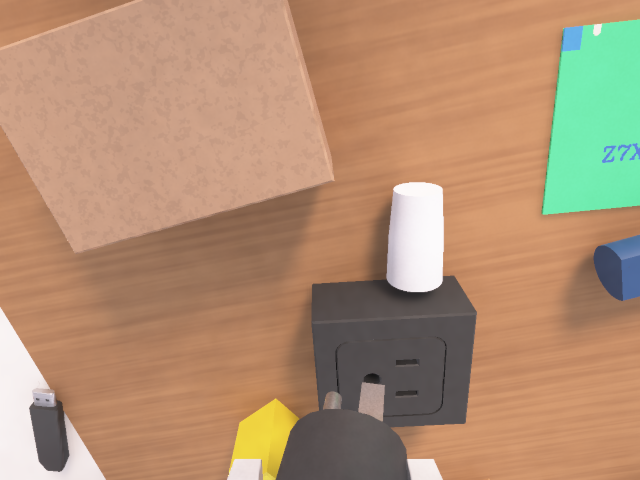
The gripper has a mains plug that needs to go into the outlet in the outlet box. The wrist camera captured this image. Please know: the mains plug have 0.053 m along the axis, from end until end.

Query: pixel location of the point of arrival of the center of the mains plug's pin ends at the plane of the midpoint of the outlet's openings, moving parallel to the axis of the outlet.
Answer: [351, 370]

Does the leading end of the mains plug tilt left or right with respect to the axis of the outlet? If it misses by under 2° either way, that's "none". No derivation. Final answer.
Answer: right

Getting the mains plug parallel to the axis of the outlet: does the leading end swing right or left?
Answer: left

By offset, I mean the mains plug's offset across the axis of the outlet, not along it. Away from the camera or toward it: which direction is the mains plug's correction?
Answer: Away from the camera.

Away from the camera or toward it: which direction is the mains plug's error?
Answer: Toward the camera.

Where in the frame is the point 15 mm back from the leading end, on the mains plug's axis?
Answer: [347, 443]

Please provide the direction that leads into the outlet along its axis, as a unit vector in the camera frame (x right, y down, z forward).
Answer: [0.00, -0.40, 0.92]

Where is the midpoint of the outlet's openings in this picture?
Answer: [390, 379]

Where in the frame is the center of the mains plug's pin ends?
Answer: [354, 399]

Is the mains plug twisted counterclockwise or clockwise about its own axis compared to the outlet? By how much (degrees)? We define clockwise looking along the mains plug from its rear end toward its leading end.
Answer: 3.7° clockwise

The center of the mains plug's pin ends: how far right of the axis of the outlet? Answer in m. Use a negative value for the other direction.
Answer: -0.0118
